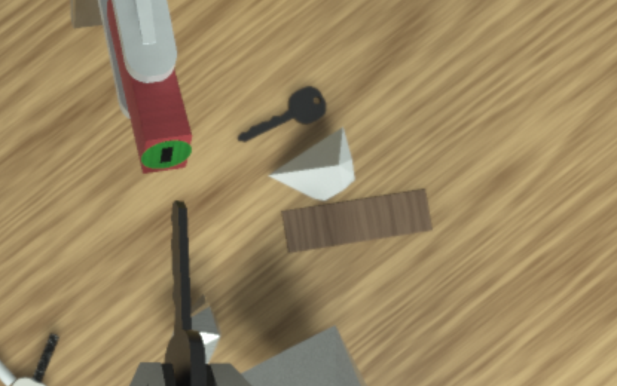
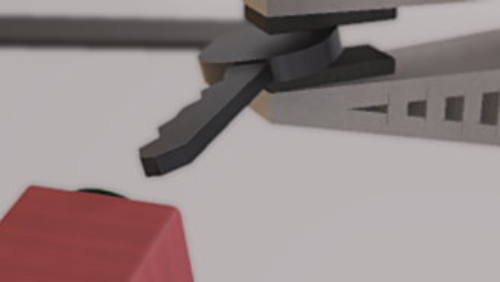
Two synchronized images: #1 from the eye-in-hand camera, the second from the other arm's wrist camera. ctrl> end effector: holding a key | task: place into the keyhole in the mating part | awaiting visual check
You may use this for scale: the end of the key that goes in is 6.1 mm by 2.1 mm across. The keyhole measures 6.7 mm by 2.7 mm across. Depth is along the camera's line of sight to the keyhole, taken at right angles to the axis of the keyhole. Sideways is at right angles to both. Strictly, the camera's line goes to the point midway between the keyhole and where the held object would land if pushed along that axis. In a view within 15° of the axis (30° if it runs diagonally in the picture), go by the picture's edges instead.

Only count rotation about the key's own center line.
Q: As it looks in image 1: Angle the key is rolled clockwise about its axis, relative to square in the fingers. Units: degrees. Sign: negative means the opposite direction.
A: 13
